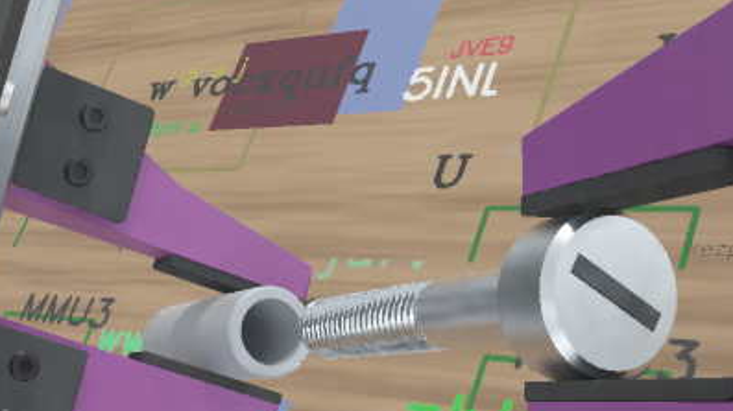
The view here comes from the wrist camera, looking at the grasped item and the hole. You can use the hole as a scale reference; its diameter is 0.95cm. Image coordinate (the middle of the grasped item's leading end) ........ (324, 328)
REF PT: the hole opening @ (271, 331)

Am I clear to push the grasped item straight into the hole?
Not yet. Move the grasped item 2.5 mm toward the viewer. Then push it straight in.

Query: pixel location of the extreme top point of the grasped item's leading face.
(320, 299)

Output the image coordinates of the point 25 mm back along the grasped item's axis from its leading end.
(430, 315)

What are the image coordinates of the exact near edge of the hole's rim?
(241, 335)

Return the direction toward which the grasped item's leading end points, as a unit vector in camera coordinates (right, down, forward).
[-0.37, 0.02, 0.93]

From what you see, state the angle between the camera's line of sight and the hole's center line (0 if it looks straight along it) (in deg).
26

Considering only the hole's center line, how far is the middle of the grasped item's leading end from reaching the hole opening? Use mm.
10.7 mm

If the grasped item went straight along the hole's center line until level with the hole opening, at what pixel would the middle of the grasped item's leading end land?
(287, 333)

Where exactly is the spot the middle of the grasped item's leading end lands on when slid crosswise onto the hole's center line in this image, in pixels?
(307, 327)

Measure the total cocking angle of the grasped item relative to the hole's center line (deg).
0
